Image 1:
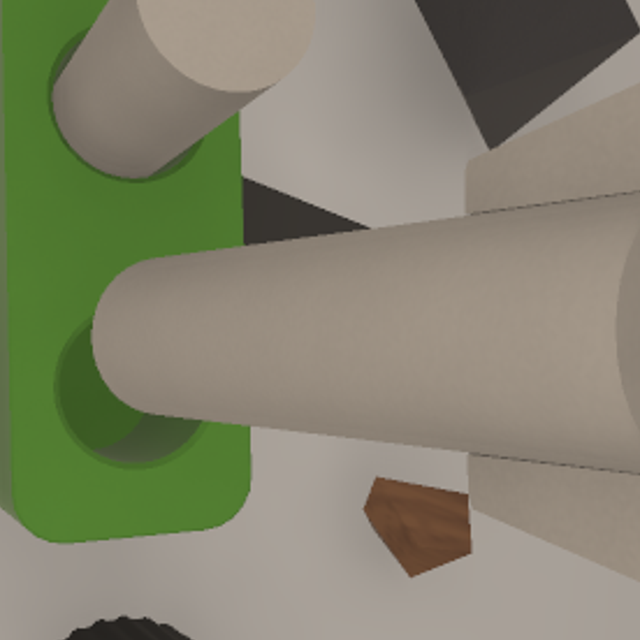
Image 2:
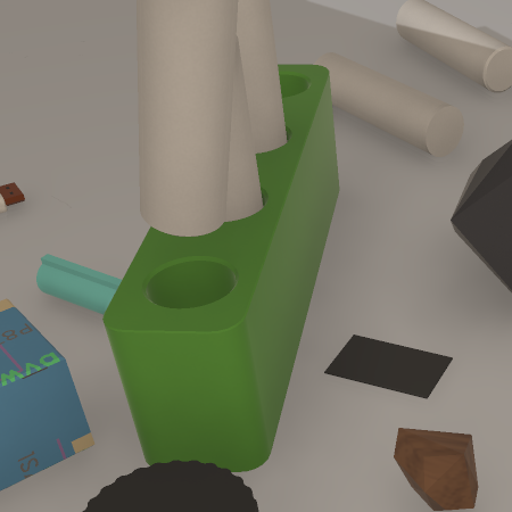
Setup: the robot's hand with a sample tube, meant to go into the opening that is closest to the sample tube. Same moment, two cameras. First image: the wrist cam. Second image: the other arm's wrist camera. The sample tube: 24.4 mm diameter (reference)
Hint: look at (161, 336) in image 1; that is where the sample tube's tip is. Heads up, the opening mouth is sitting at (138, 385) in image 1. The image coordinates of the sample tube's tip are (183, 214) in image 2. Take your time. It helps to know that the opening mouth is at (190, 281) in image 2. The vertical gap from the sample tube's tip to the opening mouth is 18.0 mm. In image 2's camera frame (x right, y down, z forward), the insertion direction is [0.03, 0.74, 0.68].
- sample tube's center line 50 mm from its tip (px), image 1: (362, 334)
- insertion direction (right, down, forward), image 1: [-0.40, 0.07, 0.91]
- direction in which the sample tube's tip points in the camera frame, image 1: [-0.59, 0.02, 0.81]
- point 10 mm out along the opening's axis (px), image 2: (184, 252)
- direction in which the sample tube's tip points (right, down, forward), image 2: [-0.19, 0.68, 0.71]
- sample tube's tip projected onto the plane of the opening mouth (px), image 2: (194, 267)
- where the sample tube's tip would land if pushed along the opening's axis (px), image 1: (133, 340)

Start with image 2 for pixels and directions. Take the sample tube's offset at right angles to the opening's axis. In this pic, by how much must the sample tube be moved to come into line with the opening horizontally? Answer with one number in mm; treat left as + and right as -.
+2.0 mm

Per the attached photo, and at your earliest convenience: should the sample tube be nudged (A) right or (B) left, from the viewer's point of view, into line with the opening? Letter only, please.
B

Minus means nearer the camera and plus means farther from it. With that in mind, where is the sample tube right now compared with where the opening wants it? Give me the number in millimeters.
+7.4 mm

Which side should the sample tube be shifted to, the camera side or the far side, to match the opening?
The camera side, 7.4 mm.

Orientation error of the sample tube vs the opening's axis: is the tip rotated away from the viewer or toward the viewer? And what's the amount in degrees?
away, 6.9°

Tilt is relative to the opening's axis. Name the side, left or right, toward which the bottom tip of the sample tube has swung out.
left

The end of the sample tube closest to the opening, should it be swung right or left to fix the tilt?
It should be swung right.
